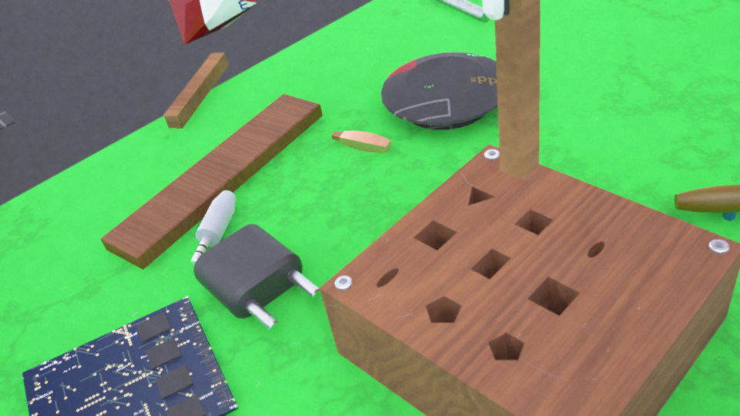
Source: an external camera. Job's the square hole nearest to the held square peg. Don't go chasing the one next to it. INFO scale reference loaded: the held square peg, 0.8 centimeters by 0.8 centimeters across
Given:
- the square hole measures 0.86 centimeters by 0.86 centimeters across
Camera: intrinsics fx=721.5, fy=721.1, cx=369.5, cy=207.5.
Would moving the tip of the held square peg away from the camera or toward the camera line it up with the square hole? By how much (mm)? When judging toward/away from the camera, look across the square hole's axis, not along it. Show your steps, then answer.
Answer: Tip at (519, 168), square hole at (534, 221)
Gap along the axis ≈ 26.3 mm
Pushed straight in, it lands at (520, 233)
Its miss has a component of 12.0 px toward the camera
Scale that way ≈ 2.17 px/mm
Offset = 12.0 / 2.17 = 5.5 mm
Answer: away, 5.5 mm
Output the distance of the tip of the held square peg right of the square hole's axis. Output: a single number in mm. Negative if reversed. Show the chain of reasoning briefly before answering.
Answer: Tip at (519, 168), square hole at (534, 221)
Gap along the axis ≈ 26.3 mm
Pushed straight in, it lands at (520, 233)
Its miss has a component of 13.5 px left
Scale that way ≈ 3.23 px/mm
Offset = 13.5 / 3.23 = 4.2 mm
Answer: -4.2
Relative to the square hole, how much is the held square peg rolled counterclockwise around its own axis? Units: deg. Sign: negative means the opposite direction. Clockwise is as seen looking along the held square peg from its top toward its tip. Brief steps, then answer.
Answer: Across its tip, its midline runs from (508, 163) to (531, 172)
Matched to the square hole, that would run from (508, 163) to (531, 172)
So it's rolled about 0°
Answer: 0
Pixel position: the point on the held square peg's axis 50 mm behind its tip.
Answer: (517, 9)
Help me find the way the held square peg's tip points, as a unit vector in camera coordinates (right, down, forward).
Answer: [0.15, 0.74, 0.65]
